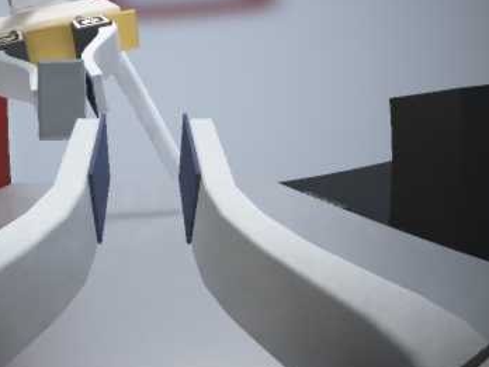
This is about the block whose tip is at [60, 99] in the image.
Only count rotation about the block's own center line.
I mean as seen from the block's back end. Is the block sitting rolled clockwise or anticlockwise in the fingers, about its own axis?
Anticlockwise
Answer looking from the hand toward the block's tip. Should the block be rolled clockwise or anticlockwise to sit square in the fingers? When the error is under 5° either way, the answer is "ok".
Clockwise
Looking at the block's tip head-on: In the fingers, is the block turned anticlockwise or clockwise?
Clockwise
